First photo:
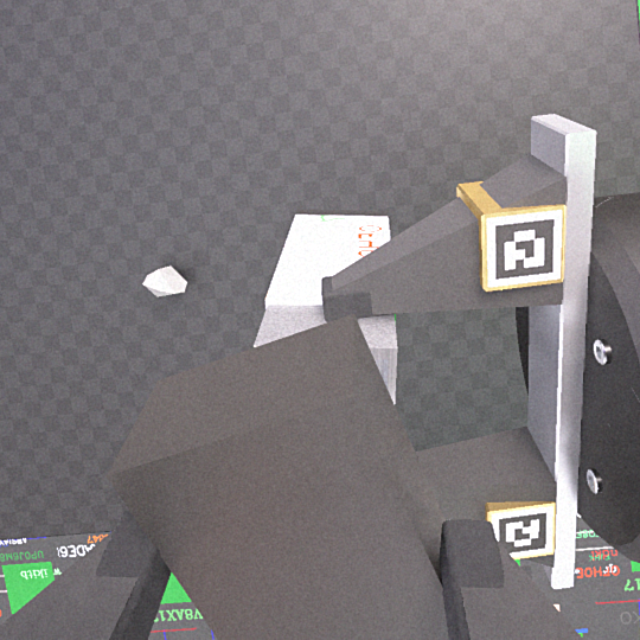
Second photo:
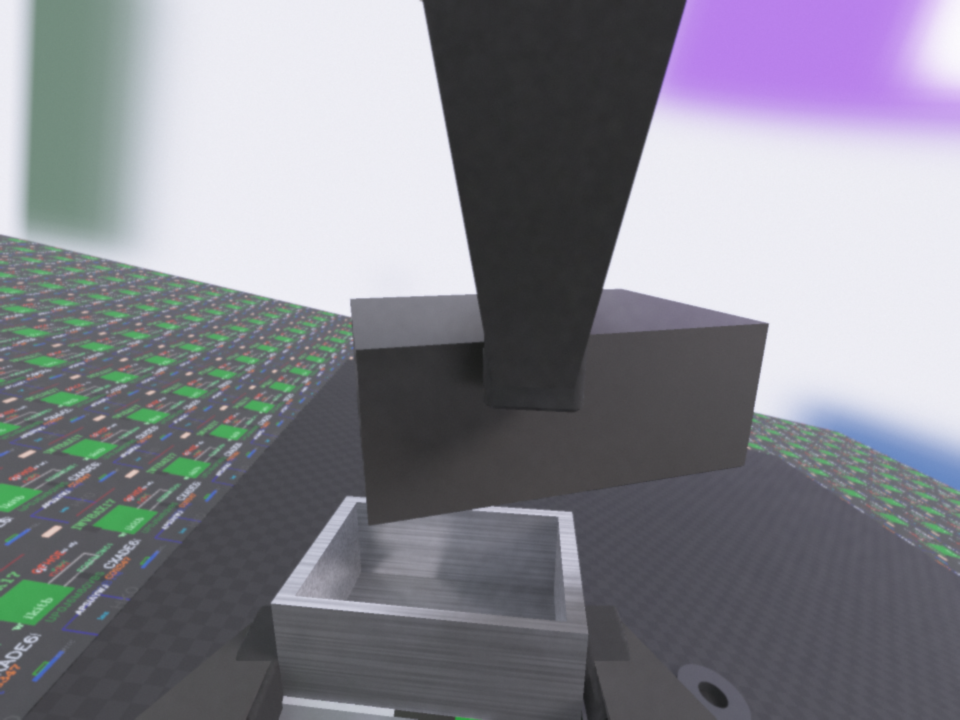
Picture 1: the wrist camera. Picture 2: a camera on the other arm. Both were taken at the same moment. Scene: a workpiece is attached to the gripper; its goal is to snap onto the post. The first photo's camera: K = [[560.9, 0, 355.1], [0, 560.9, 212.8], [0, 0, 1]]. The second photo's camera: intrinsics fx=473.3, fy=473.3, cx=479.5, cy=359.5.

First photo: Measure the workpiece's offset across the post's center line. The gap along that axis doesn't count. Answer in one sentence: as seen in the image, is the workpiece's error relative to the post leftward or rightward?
Its error is leftward.
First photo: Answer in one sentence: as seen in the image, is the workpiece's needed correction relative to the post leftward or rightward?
Its needed correction is rightward.
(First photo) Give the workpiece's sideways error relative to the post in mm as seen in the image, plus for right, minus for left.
-1.5 mm
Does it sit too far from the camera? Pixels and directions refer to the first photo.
No.
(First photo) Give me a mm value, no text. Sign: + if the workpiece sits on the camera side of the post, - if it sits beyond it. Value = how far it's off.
13.5
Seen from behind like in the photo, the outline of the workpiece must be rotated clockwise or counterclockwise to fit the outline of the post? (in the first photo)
clockwise
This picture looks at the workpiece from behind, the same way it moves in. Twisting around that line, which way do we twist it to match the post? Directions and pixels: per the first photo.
Clockwise.
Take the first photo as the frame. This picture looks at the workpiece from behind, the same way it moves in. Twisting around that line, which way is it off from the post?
Counterclockwise.
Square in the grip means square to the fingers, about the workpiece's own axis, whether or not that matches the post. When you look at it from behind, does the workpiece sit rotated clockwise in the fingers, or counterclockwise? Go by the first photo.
counterclockwise
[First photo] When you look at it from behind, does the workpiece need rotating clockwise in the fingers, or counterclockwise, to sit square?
clockwise
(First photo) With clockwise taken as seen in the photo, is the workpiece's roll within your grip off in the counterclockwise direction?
Yes
